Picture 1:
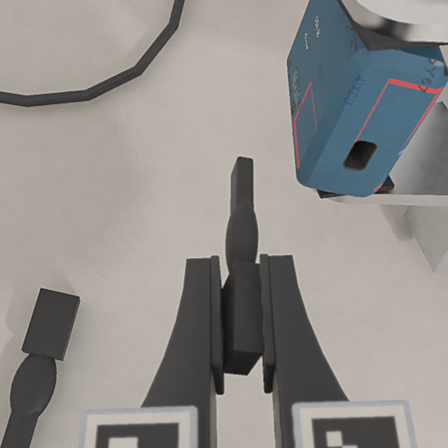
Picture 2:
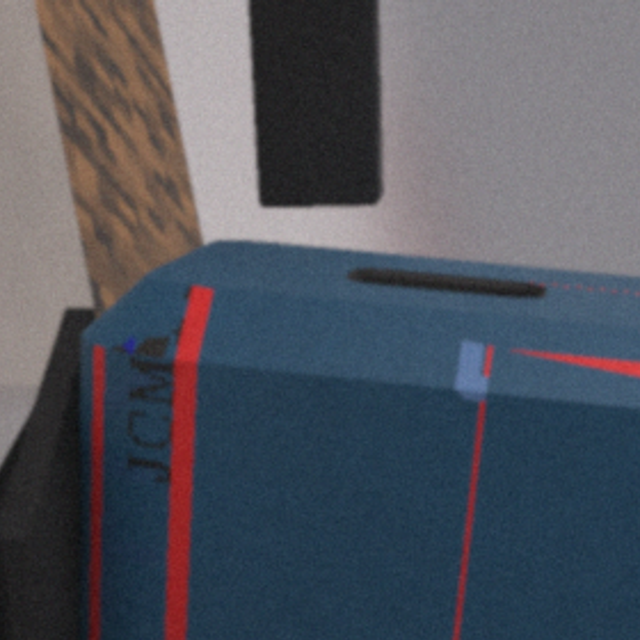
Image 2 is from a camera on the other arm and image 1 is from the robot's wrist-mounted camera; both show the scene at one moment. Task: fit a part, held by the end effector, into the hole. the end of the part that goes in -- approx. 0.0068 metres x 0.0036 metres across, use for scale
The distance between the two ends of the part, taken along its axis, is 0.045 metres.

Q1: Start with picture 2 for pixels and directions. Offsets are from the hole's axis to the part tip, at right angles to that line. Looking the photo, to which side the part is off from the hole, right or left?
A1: Left
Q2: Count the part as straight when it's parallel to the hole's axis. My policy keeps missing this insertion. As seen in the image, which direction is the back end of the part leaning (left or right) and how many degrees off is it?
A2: Left, 6 degrees
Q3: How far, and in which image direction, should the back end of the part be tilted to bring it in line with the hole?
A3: 6° to the right
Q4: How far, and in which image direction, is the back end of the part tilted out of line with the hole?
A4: 6° to the left
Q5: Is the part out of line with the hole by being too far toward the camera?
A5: No
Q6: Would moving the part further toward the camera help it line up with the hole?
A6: Yes
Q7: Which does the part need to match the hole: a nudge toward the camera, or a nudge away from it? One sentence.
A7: It needs a nudge toward the camera.
